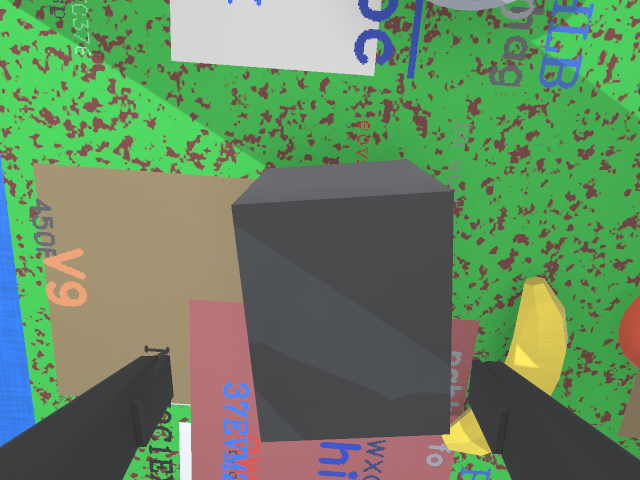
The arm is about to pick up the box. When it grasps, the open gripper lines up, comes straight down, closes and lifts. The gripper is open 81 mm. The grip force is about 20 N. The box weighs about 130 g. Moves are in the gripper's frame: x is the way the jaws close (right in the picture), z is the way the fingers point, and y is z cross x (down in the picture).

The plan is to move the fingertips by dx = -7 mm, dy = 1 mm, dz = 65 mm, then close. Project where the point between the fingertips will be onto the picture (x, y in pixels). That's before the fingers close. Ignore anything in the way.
(305, 289)

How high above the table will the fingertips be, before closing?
50 mm

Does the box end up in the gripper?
No

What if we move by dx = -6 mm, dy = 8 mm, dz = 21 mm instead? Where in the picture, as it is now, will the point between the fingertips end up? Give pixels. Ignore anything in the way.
(302, 359)

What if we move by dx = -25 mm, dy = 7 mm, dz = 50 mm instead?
(257, 318)

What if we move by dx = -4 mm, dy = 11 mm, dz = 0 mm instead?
(305, 412)

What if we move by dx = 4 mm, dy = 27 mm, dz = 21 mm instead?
(333, 413)

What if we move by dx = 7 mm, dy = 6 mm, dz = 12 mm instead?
(344, 371)

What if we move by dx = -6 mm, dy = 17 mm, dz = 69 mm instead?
(310, 319)
